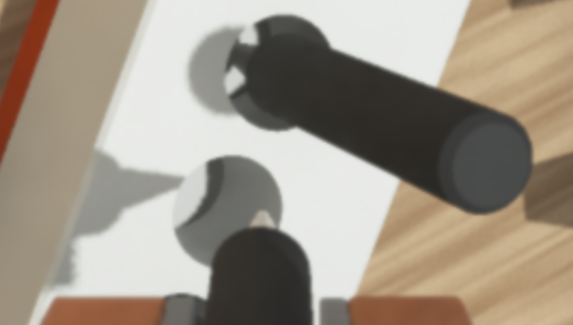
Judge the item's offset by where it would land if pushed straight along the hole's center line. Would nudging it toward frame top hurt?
Yes

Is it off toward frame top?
Yes

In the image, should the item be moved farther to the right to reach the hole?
Yes

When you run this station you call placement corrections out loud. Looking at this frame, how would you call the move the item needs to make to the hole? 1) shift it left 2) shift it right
2

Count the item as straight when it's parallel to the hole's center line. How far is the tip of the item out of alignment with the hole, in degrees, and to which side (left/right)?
22 degrees, right

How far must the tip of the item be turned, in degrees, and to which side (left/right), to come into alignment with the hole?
22 degrees, left
